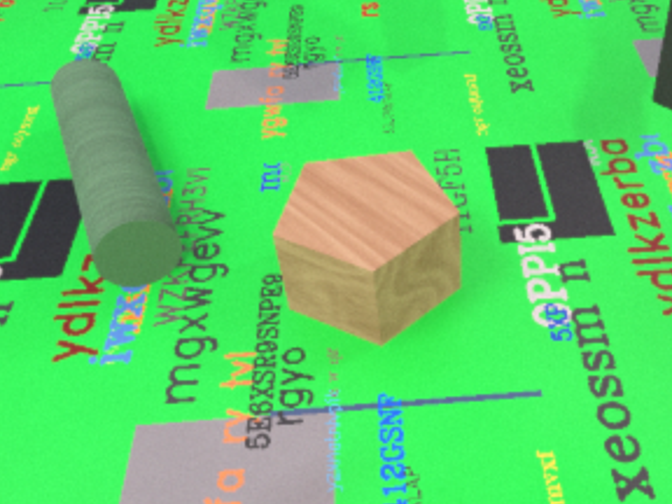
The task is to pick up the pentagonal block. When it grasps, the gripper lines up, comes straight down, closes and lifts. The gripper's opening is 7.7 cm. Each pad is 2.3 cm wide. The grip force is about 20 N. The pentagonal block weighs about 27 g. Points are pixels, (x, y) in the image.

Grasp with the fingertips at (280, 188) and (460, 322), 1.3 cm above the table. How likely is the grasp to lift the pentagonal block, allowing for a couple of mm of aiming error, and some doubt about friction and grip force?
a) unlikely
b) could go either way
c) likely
c
